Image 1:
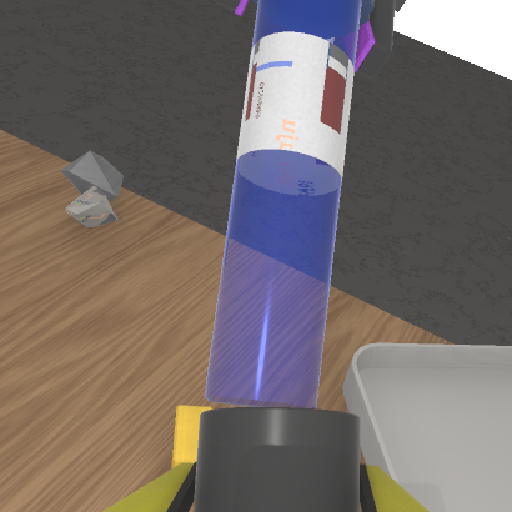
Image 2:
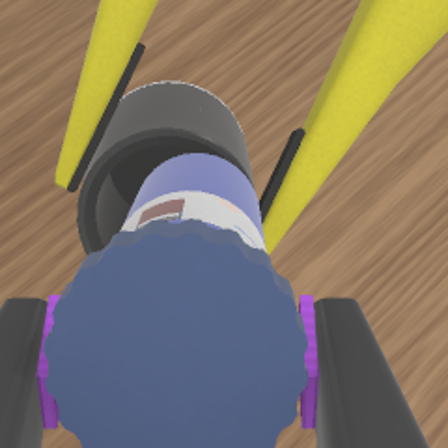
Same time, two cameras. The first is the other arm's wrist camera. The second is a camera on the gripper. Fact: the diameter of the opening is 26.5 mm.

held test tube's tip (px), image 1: [260, 406]
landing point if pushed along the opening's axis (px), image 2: [197, 213]
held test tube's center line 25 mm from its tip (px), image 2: [193, 239]
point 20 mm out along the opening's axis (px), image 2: [166, 251]
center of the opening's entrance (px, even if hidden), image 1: [281, 415]
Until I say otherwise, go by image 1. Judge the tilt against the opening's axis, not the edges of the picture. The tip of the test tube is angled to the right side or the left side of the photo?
It is angled to the left side.
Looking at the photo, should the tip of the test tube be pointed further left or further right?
It should be pointed further right.
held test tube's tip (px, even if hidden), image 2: [197, 215]
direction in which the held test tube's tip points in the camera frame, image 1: [-0.10, 0.99, -0.13]
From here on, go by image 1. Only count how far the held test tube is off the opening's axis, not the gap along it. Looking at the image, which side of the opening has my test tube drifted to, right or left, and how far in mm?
Left, 4 mm
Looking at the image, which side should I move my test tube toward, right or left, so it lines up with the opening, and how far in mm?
Right, 4 mm
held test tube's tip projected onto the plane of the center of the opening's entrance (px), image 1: [260, 413]
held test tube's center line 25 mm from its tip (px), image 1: [275, 288]
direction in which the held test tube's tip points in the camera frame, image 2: [0.00, -0.26, 0.97]
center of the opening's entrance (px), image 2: [167, 218]
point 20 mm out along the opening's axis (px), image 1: [285, 323]
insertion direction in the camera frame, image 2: [-0.03, -0.37, 0.93]
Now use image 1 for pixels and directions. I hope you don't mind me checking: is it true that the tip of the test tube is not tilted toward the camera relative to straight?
Yes
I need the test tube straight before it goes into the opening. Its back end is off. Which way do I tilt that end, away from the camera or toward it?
Away from the camera.
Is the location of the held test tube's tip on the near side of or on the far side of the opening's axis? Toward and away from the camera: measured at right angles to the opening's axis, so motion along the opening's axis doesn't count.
near side
